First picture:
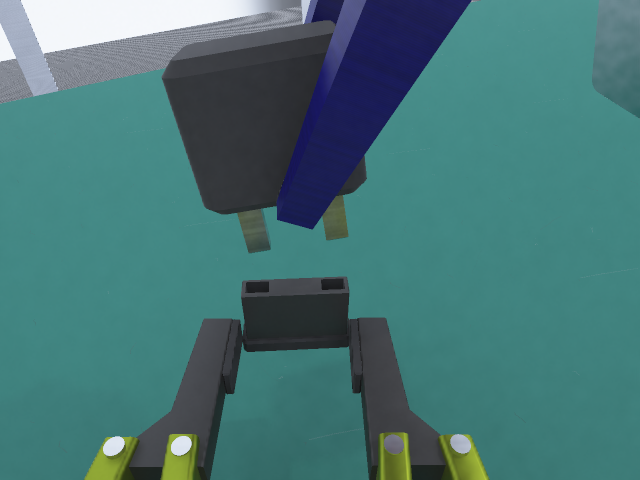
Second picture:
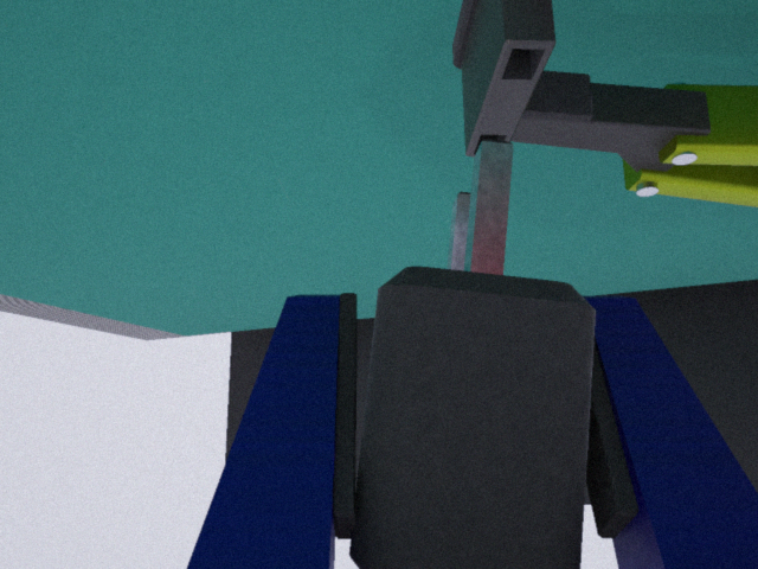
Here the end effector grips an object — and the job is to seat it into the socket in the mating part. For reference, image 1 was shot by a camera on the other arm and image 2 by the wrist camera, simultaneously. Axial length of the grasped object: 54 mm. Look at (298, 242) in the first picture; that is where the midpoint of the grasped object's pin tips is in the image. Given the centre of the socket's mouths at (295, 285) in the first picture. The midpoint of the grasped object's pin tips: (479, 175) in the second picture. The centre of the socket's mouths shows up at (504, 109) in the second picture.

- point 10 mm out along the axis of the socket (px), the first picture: (294, 259)
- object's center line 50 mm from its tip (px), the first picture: (259, 57)
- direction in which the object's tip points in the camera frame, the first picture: [0.15, 0.83, 0.54]
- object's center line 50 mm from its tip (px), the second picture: (447, 528)
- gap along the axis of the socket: 12.2 mm
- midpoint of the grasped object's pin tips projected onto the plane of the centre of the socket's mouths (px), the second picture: (475, 103)
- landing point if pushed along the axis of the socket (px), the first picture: (299, 274)
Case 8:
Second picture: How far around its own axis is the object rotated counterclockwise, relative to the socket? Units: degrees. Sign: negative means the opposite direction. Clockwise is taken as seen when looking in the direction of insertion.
1
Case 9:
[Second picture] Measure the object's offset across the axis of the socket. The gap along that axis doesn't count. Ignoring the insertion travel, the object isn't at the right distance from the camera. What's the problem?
It's too close to the camera.
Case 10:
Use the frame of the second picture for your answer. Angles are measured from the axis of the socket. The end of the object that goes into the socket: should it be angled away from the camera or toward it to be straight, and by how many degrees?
Away from the camera, 7°
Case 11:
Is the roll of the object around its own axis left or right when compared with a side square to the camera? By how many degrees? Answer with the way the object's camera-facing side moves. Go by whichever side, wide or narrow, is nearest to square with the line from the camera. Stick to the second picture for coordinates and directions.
right, 8°
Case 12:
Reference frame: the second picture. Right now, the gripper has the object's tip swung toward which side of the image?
Right
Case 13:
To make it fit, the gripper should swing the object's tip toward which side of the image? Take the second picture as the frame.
Left
